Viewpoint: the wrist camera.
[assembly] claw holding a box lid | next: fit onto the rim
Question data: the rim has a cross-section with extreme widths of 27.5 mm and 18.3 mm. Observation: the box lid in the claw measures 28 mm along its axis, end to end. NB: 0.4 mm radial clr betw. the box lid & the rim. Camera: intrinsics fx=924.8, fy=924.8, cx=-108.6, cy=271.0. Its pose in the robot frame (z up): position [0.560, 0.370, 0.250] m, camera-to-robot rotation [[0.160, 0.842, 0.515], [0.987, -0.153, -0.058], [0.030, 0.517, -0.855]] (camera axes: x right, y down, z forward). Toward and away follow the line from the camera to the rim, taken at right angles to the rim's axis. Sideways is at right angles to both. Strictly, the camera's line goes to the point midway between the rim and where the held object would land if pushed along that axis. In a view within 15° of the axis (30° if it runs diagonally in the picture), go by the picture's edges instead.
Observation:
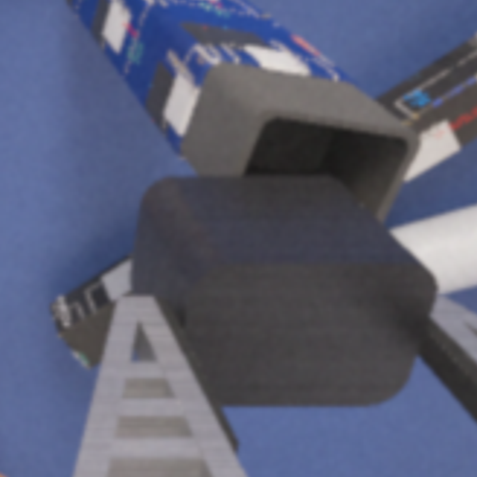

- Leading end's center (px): [234, 240]
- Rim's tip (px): [319, 174]
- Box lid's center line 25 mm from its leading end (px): [293, 325]
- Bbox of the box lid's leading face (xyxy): [125, 174, 352, 301]
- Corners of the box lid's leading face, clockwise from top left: [143, 174], [352, 174], [318, 301], [125, 301]
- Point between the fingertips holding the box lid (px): [278, 309]
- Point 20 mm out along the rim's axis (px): [381, 236]
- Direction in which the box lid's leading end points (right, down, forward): [0.00, -0.49, 0.87]
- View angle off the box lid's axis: 33.7 degrees
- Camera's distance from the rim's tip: 16.0 cm
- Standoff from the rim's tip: 2.2 mm
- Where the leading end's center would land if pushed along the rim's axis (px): [229, 233]

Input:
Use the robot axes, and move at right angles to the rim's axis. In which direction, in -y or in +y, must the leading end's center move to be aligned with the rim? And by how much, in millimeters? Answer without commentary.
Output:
+y, 13.7 mm

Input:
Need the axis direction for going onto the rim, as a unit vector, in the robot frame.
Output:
[0.00, 0.00, -1.00]

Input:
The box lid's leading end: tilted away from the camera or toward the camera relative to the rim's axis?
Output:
Away

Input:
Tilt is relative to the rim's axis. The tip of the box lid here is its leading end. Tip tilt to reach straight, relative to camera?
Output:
2.5° toward the camera.

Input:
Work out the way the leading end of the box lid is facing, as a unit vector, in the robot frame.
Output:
[0.04, 0.02, -1.00]

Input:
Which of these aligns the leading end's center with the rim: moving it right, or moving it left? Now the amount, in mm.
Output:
Right, 16.0 mm

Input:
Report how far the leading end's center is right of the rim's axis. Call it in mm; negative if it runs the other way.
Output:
-16.0

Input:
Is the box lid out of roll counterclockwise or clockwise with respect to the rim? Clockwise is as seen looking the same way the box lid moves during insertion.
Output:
Counterclockwise

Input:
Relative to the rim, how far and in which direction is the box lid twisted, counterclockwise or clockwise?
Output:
It's twisted 10.1° counterclockwise.
